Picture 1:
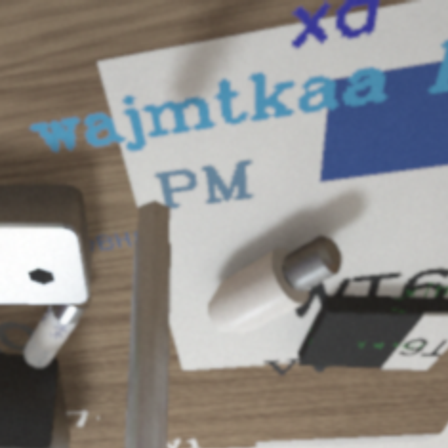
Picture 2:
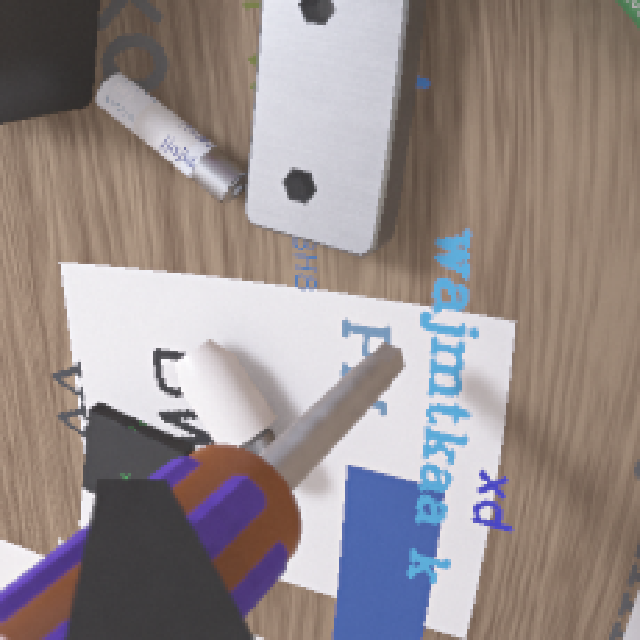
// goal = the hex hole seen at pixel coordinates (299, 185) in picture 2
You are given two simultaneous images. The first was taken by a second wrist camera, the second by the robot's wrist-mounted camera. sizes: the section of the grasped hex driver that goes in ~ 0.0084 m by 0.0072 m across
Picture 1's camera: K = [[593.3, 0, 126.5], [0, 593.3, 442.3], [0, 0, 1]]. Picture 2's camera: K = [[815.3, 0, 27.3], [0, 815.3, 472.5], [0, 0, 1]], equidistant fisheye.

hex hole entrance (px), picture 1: (41, 276)
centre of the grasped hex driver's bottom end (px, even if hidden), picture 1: (154, 211)
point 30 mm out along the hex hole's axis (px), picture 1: (30, 371)
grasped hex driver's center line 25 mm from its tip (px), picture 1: (150, 303)
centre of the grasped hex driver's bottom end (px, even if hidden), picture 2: (389, 359)
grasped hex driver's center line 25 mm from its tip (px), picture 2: (349, 399)
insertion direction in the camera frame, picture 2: [0.66, -0.43, 0.61]
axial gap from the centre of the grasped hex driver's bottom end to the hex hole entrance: 4 mm
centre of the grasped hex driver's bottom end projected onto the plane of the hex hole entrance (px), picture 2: (394, 354)
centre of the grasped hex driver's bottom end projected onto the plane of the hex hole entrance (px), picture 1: (154, 199)
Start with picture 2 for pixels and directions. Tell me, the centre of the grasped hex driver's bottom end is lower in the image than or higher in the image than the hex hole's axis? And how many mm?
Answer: lower, 32 mm
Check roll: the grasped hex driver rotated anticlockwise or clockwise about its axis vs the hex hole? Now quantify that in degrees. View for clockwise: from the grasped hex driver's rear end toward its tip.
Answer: clockwise, 2.4 degrees
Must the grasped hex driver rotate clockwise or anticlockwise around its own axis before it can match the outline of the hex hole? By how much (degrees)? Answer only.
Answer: anticlockwise, 2.4 degrees
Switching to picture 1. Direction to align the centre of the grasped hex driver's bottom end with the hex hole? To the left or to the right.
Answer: left
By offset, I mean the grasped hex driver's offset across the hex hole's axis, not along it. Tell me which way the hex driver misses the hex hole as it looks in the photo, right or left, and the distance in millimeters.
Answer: Right, 27 millimeters
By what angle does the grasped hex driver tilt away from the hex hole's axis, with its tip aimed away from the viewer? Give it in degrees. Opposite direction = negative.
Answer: -0.1
